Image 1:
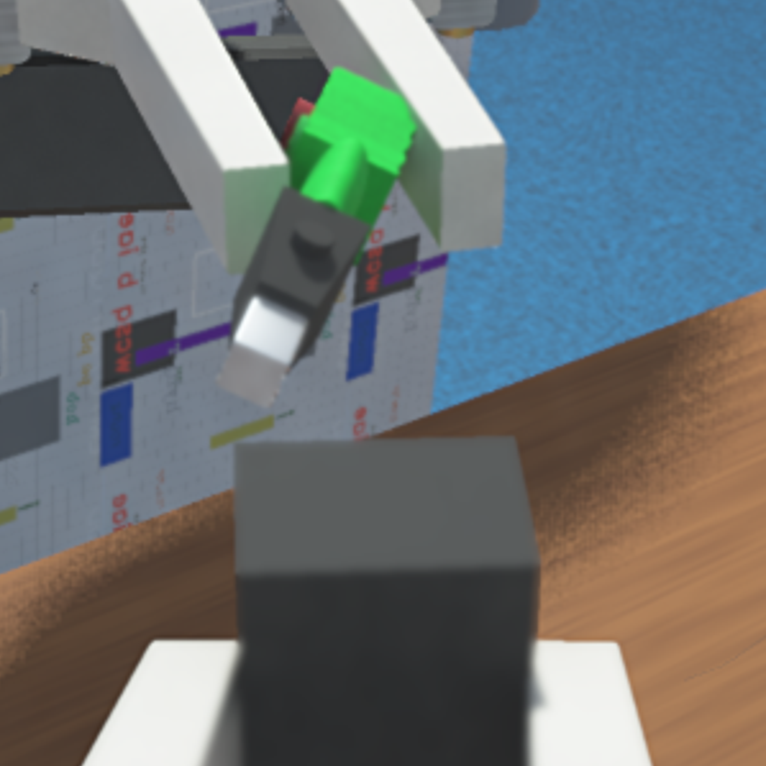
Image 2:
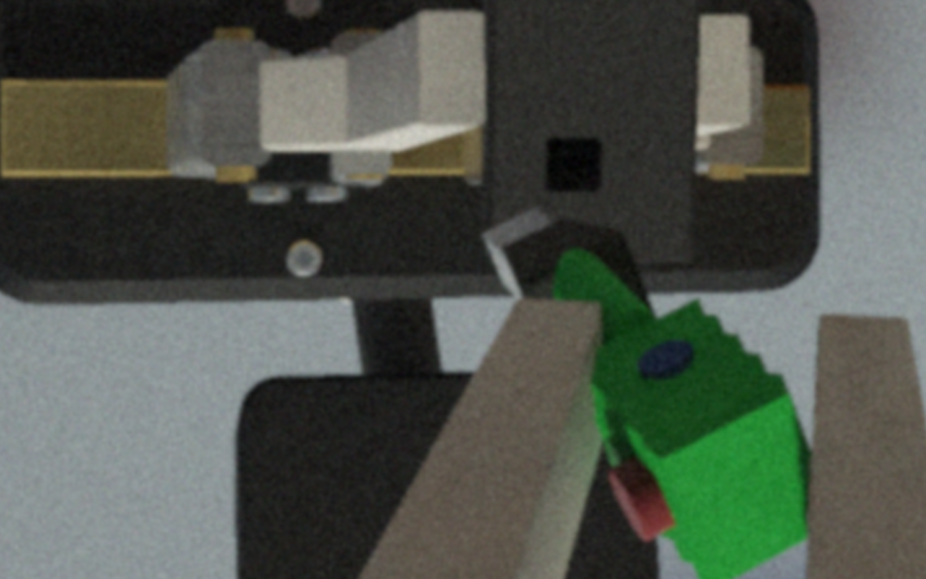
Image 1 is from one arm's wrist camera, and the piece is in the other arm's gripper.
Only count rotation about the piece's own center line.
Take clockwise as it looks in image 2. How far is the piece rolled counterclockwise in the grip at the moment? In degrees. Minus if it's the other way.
+22

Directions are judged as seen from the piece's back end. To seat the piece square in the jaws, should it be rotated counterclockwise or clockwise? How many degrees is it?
22 degrees clockwise

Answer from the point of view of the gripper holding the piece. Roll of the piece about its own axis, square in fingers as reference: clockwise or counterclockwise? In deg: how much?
22 degrees counterclockwise

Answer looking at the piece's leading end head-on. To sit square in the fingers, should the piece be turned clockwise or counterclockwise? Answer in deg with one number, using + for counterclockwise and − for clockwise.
+22
